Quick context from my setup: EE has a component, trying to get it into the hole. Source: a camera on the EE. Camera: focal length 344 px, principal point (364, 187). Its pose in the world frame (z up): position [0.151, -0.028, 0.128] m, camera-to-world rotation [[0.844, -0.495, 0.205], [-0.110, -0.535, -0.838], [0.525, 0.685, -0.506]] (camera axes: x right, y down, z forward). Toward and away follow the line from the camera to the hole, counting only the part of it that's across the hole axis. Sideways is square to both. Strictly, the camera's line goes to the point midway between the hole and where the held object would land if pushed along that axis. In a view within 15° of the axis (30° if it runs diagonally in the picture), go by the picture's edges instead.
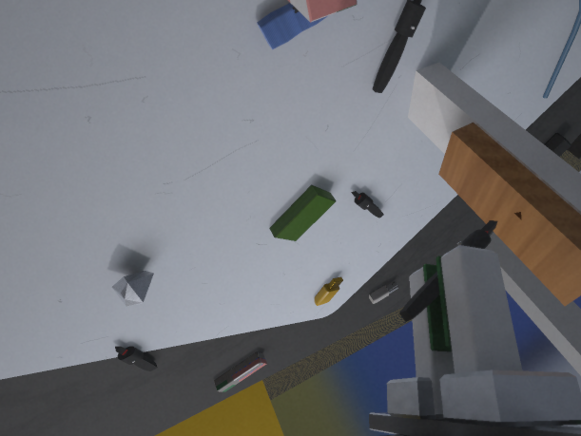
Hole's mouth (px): (518, 215)
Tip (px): (494, 222)
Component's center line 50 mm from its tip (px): (421, 299)
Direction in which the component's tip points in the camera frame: [0.69, -0.43, 0.59]
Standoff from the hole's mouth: 17.3 mm
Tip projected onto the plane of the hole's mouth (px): (524, 204)
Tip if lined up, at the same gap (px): (489, 232)

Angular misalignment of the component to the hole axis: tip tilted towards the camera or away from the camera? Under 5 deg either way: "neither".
Away

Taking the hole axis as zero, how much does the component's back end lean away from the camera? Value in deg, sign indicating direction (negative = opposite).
-13.8

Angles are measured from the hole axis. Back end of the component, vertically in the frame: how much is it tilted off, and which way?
10.1°, down

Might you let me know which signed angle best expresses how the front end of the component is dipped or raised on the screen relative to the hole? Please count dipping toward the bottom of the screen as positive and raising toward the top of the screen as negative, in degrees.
-10.1°

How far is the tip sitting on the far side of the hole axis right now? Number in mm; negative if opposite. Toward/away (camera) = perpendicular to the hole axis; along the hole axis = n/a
-6.7

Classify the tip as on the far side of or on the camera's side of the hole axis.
Camera's side

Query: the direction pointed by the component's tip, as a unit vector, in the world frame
[0.91, -0.34, -0.23]

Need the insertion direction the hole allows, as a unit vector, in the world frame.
[0.99, -0.17, 0.00]

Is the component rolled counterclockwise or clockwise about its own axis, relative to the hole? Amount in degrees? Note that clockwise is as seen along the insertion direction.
Can't tell exactly from this view: somewhere between 35.0 deg clockwise and 6.0 deg counterclockwise. I'd look again from closer, or from another side.
